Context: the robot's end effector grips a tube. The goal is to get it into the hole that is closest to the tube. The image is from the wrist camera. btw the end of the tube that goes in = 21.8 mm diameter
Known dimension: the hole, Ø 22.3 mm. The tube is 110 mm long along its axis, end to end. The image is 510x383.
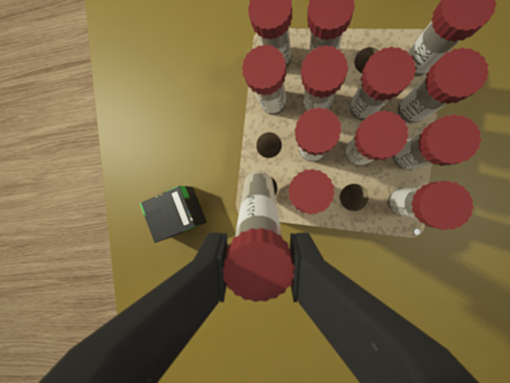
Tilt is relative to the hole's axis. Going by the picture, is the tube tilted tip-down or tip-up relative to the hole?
tip-up
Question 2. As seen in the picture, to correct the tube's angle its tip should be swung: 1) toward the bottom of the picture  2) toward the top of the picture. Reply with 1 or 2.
1
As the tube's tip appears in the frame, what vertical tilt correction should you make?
Tip tilted down
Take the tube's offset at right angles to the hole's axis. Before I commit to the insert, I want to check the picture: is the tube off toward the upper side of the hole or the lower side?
It's off toward the upper side in the picture.
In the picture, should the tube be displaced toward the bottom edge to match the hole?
Yes
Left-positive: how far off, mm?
2.0 mm
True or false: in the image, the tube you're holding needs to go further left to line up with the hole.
False
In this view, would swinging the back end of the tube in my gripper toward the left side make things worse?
No
